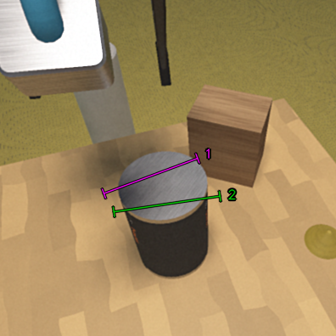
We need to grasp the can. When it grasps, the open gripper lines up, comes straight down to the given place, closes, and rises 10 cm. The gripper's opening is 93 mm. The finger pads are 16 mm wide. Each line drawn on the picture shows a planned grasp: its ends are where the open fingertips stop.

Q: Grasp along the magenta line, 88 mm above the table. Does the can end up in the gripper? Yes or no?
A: No
